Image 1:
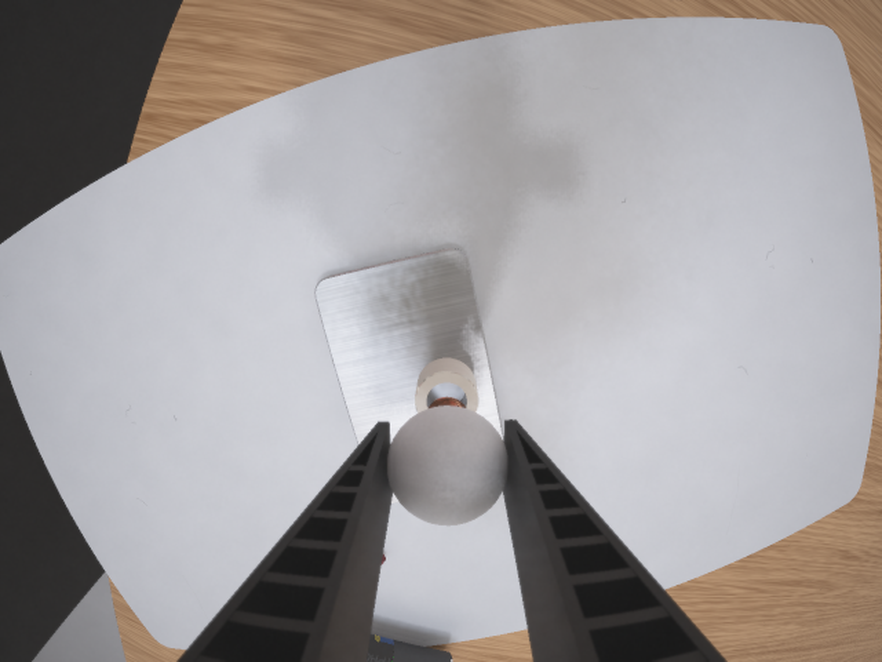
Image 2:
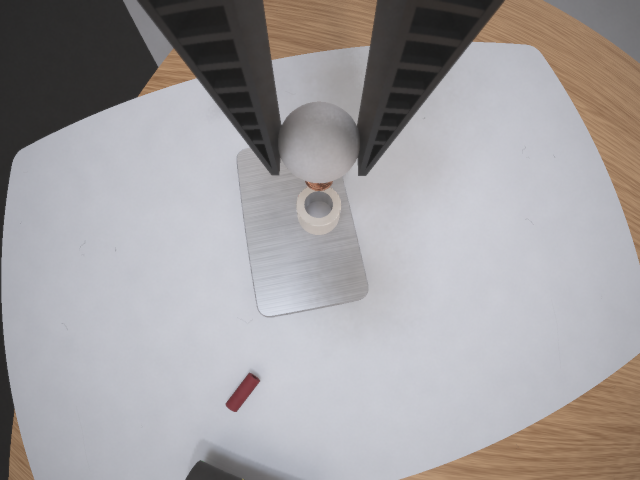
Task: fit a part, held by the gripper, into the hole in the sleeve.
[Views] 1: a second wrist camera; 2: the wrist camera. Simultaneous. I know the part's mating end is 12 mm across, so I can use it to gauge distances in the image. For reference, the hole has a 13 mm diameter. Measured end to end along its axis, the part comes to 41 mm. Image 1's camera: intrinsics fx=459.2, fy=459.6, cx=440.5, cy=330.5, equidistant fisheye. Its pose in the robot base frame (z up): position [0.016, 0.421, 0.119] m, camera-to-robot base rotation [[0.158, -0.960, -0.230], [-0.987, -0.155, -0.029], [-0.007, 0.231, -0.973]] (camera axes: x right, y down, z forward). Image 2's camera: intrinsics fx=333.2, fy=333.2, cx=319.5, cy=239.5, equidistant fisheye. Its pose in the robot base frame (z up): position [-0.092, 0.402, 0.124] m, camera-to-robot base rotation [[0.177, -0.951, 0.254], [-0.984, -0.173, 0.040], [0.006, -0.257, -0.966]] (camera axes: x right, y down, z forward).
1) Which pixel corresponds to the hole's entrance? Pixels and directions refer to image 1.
[446, 401]
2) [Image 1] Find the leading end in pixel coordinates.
[447, 415]
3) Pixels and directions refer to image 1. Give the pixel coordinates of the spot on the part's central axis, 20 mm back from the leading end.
[447, 449]
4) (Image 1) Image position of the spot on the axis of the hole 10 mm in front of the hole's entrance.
[446, 414]
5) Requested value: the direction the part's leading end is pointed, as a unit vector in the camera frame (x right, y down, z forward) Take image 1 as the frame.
[0.01, -0.23, 0.97]
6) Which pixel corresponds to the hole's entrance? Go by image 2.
[318, 204]
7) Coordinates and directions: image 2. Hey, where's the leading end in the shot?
[318, 178]
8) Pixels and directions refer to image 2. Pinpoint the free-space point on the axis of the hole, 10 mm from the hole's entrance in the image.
[318, 195]
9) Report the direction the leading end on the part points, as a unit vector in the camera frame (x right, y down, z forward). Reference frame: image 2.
[-0.01, 0.26, 0.97]
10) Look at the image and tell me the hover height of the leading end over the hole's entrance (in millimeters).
19.3
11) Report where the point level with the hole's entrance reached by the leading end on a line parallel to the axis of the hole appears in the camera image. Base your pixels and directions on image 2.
[318, 196]
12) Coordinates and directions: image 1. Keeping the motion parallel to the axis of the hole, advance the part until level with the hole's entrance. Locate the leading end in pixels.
[446, 390]
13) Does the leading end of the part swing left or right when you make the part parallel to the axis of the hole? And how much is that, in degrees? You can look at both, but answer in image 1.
0 deg
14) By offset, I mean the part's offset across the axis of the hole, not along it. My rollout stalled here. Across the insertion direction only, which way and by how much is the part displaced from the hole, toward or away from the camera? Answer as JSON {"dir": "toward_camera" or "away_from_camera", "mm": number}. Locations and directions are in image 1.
{"dir": "toward_camera", "mm": 3.8}
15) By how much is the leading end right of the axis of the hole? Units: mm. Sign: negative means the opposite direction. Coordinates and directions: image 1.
0.1
